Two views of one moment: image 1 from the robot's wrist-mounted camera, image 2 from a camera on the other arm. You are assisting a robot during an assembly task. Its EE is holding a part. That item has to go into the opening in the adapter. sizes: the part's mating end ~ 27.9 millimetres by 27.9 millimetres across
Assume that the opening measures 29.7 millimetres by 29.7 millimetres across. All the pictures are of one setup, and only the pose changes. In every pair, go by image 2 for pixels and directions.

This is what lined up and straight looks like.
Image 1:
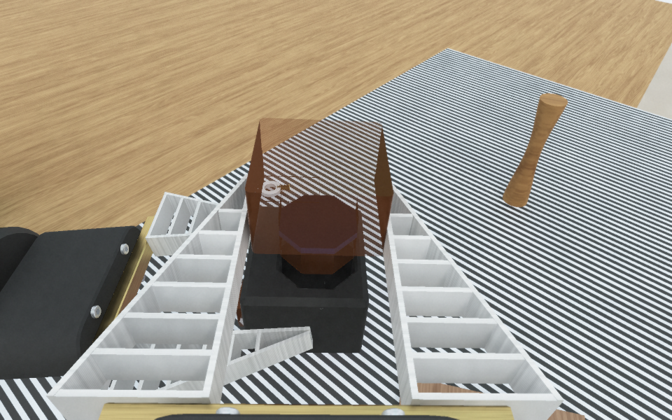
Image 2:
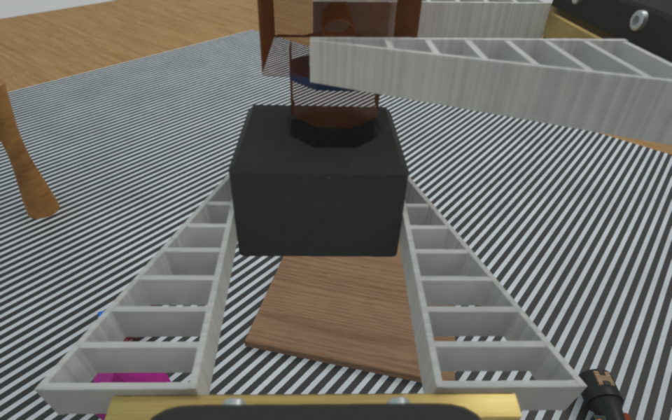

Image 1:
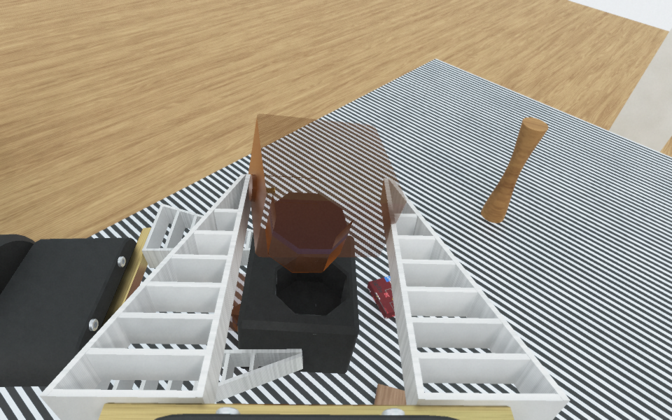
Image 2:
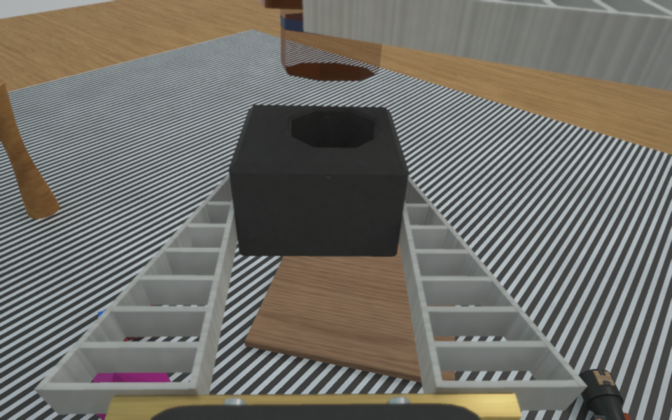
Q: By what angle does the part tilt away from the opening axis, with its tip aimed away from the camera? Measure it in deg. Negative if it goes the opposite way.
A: -7
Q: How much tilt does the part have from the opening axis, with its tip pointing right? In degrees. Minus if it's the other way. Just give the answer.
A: -1
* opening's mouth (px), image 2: [333, 125]
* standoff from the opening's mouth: 20.6 mm

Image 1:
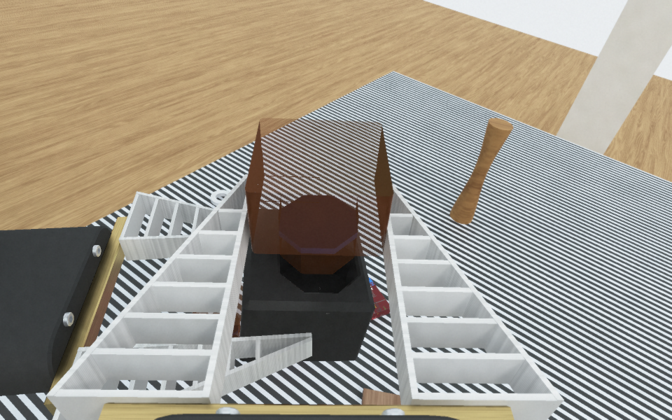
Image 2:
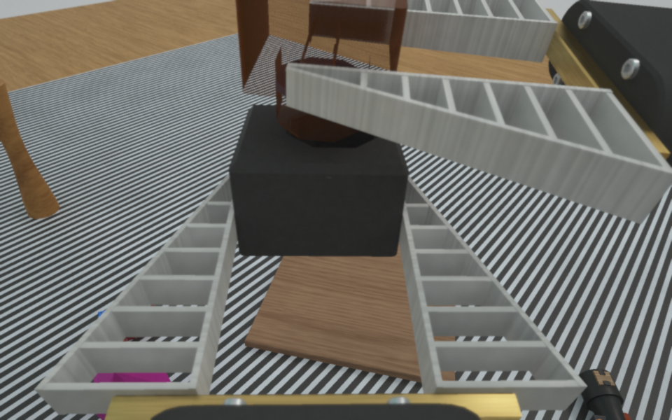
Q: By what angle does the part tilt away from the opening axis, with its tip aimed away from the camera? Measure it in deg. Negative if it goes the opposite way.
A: 7
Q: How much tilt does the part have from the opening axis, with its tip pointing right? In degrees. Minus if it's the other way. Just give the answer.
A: -2
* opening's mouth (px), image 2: [333, 125]
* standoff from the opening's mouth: 2.8 mm

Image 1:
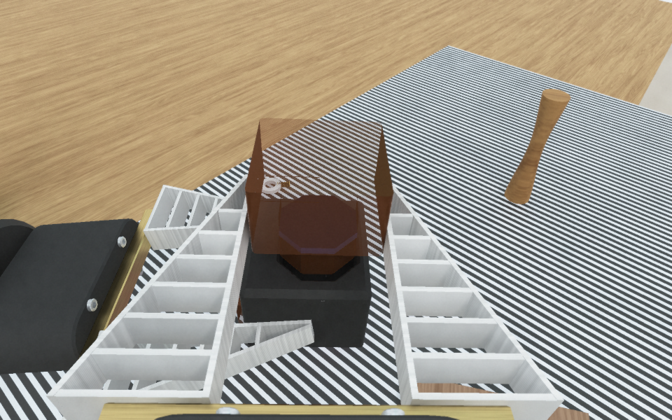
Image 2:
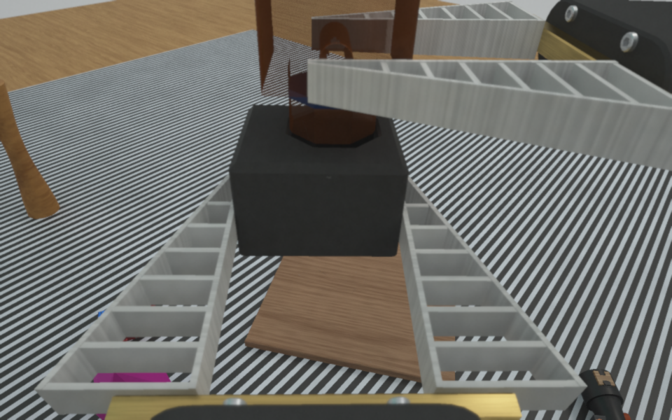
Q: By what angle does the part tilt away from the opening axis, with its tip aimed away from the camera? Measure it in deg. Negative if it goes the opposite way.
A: 0
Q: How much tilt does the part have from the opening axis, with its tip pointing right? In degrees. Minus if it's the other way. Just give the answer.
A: 0
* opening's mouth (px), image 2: [333, 125]
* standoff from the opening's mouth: 0.2 mm

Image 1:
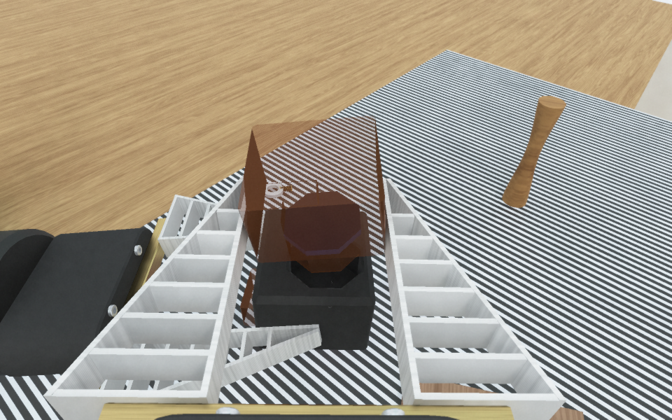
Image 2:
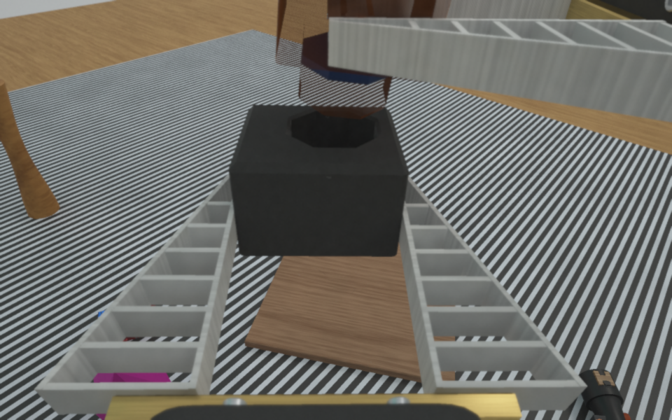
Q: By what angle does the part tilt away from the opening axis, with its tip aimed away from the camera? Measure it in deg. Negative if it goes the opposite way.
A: 8
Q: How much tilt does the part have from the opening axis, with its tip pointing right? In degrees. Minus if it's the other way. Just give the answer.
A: -6
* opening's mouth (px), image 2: [333, 125]
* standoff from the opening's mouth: 10.7 mm

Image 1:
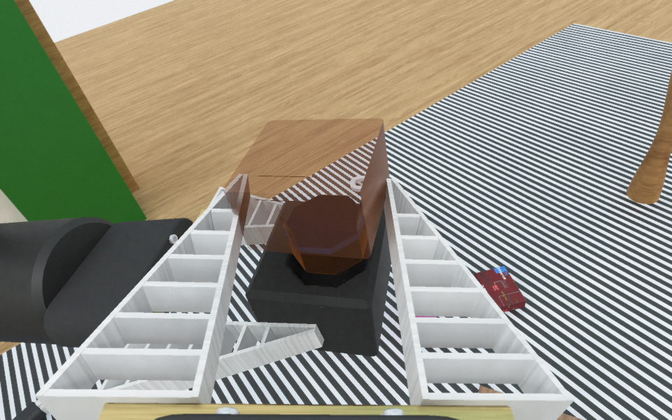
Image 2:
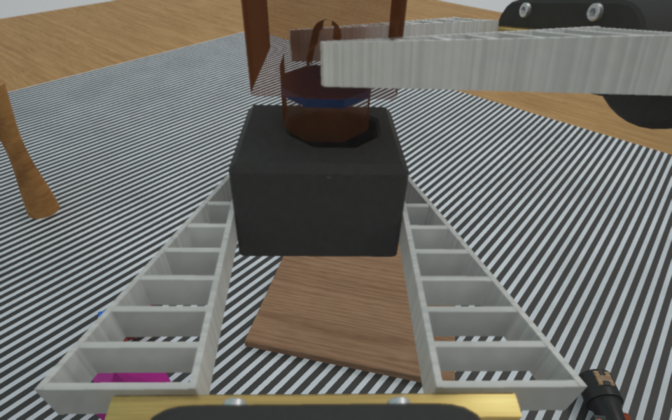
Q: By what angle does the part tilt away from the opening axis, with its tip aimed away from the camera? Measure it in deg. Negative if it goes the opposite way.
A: 2
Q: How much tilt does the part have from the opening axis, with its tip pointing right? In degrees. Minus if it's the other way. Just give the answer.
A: 1
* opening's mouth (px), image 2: [333, 125]
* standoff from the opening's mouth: 0.7 mm
